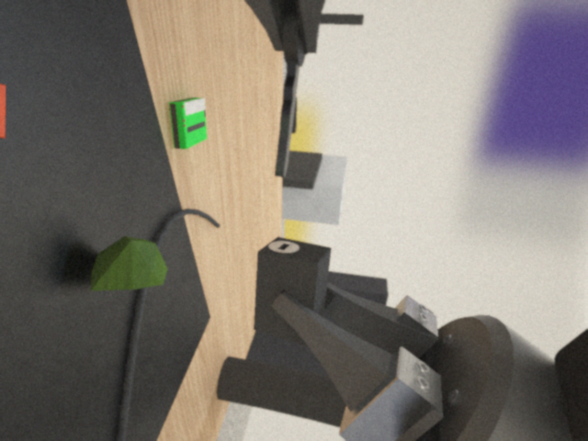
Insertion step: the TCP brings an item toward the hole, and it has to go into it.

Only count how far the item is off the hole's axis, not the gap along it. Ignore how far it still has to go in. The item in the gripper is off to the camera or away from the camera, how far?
To the camera, 36.3 mm.

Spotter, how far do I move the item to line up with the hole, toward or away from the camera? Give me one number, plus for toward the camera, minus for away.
-36.3 mm

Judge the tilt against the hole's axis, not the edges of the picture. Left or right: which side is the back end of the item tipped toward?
Right

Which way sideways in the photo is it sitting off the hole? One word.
left

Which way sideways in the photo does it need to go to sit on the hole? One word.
right

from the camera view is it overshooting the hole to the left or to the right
to the left

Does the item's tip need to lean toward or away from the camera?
It needs to lean away from the camera.

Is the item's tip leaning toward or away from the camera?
It's leaning toward the camera.
